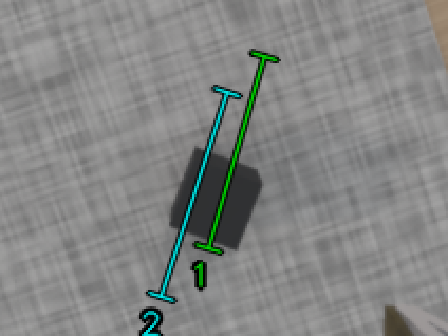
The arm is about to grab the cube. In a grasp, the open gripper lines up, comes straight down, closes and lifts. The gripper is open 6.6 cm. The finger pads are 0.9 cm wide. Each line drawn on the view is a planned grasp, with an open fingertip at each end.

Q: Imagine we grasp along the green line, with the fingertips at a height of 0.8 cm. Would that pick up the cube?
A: Yes
